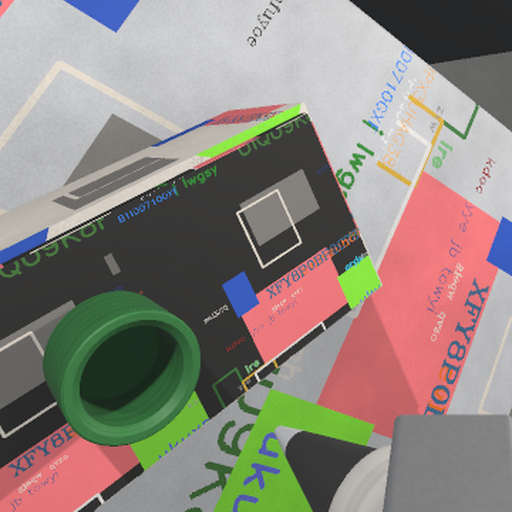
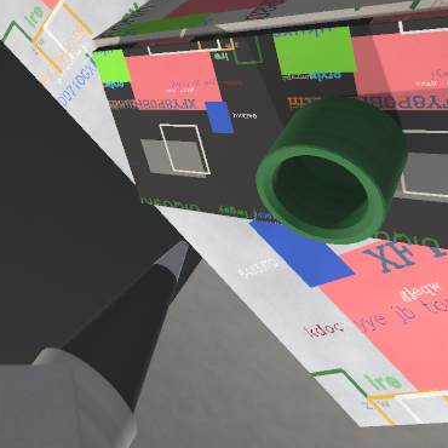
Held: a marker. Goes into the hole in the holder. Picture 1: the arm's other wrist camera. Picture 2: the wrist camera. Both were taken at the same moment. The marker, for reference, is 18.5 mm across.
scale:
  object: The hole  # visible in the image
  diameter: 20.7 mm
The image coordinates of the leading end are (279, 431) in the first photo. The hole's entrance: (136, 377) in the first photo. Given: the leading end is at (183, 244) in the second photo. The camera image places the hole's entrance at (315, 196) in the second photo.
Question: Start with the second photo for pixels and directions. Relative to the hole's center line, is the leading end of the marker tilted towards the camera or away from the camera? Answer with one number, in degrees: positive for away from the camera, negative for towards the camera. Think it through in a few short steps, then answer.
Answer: Leading end at (183, 244)
30 mm back along its center line: (107, 360)
If it were straight, that would be at (102, 354)
The difference has a component of 1.7 px away from the camera
At about 2.8 px/mm, that's 1.7 / 2.8 = 0.6 mm
Its rear end leans asin(0.6 / 30) = 1° that way, so its leading end points towards the camera
Answer: -1
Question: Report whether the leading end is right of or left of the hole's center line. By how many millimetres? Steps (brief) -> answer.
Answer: Leading end at (183, 244), hole at (315, 196)
Gap along the axis ≈ 35.7 mm
Pushed straight in, it lands at (251, 153)
Its miss has a component of 77.4 px left
Scale that way ≈ 4.66 px/mm
Offset = 77.4 / 4.66 = 16.6 mm
Answer: 16.6 mm left
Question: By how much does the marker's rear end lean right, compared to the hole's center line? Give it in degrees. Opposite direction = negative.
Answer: +2
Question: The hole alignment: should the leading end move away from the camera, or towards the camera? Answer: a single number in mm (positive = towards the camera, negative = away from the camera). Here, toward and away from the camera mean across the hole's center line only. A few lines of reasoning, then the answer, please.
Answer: The second photo: leading end at (183, 244), hole at (315, 196)
The first photo: leading end at (279, 431), hole at (136, 377)
Let g be the gap along the axis, d the offset away from the second photo's camera, and s the offset to the right in the second photo
s ≈ -16.6 mm
In the second photo it looks 20.6 mm out along the axis: 0.64 g + 0.76 d + 0.07 s = 20.6
In the first photo it looks 25.7 mm out along the axis: 0.38 g - 0.65 d - 0.66 s = 25.7
Solving: g = 36.0 mm, d = -1.7 mm
Answer: -1.7
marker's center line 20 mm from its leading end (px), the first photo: (328, 471)
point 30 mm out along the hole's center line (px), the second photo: (268, 282)
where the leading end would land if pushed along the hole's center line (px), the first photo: (211, 377)
